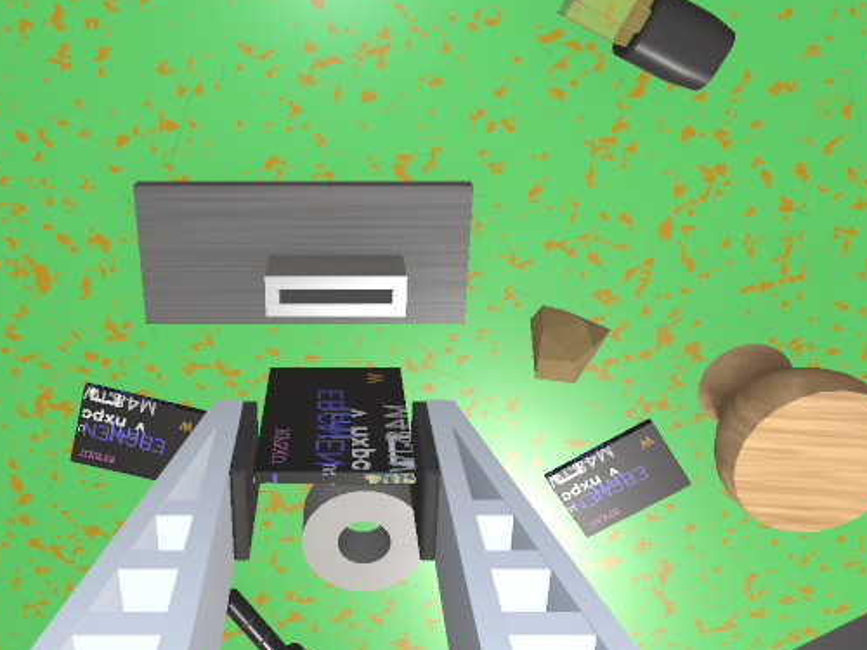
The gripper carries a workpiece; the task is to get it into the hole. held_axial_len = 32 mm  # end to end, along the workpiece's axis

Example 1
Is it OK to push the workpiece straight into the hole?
Yes. It's lined up and straight, so push it straight in.
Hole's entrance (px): [335, 296]
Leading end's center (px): [335, 372]
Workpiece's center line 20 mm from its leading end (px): [334, 433]
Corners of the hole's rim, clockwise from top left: [279, 290], [392, 290], [391, 303], [280, 303]
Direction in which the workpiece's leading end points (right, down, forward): [0.00, -0.36, 0.93]
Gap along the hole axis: 33.8 mm
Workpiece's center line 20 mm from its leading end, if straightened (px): [335, 433]
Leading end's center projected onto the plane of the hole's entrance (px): [335, 297]
